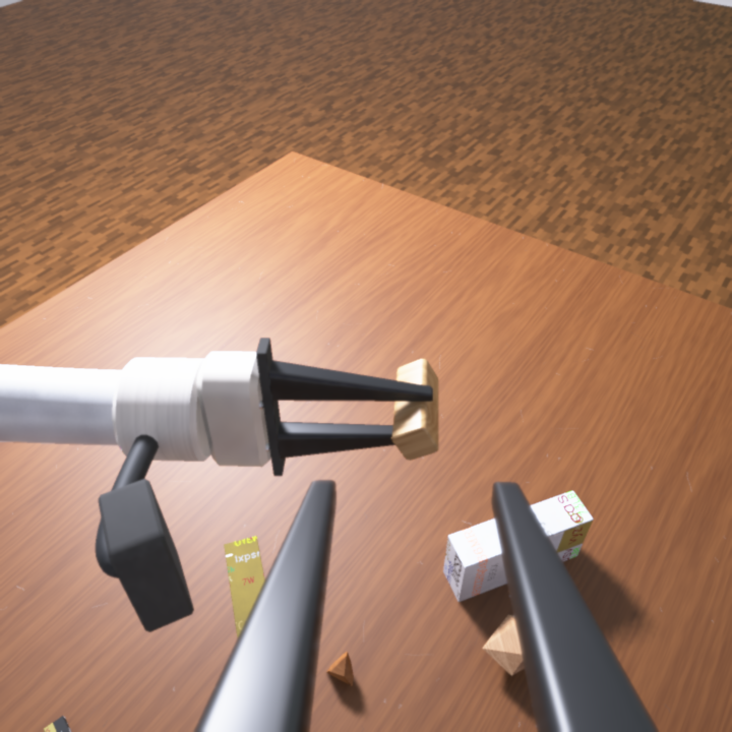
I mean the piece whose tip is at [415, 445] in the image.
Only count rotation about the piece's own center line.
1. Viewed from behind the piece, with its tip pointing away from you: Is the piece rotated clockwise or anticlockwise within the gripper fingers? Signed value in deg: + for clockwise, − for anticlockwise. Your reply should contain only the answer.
29
